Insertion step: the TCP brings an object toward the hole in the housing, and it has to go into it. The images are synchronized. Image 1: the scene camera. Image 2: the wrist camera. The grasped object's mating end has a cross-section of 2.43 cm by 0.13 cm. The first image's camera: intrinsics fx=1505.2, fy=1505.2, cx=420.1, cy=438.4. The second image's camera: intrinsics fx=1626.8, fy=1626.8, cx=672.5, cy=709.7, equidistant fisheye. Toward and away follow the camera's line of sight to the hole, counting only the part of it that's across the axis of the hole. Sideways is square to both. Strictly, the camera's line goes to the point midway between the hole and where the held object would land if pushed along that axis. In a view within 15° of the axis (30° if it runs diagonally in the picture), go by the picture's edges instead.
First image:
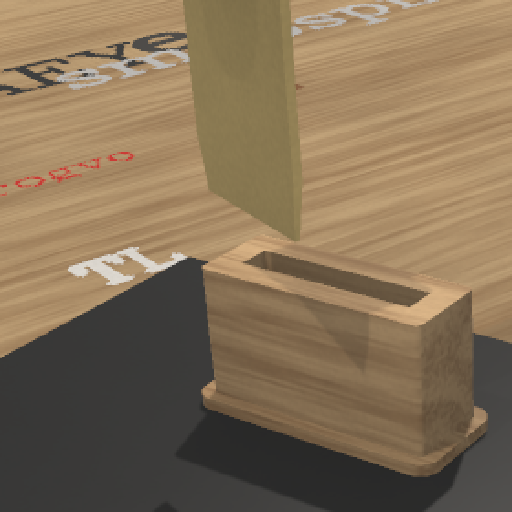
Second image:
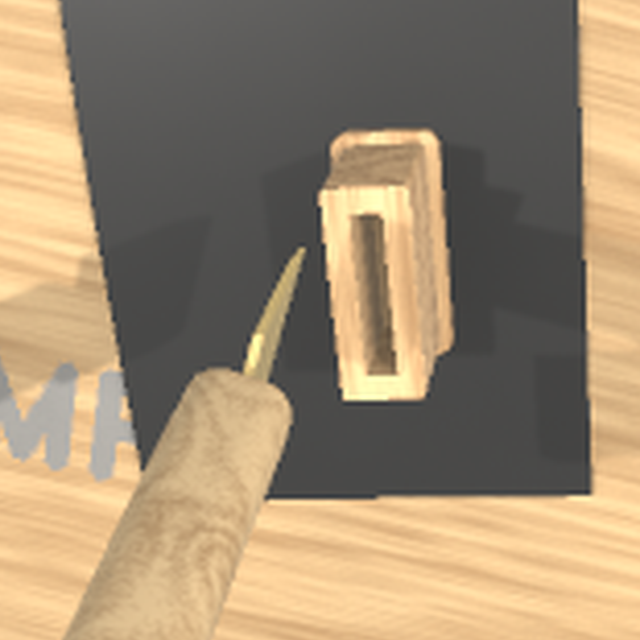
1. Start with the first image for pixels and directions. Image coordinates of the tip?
(252, 214)
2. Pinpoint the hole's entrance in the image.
(334, 277)
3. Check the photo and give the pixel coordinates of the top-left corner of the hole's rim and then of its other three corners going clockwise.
(242, 263), (264, 250), (430, 292), (409, 307)
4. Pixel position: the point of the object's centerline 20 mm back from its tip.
(238, 59)
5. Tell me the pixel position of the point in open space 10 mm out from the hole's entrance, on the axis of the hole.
(329, 208)
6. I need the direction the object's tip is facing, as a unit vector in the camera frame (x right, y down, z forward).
[0.03, 0.86, 0.51]
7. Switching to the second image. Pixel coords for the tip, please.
(284, 311)
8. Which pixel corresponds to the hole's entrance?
(373, 296)
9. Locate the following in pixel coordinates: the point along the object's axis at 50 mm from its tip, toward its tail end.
(203, 488)
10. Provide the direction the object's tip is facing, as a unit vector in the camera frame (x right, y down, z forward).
[0.00, -0.64, 0.77]
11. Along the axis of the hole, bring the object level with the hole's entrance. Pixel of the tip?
(300, 277)
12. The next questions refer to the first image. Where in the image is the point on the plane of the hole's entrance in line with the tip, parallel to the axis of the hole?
(260, 302)
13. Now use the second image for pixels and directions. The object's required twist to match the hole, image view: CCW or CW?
CCW
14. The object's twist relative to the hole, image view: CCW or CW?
CW
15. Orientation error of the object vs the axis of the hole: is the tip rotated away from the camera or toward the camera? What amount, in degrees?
0 degrees
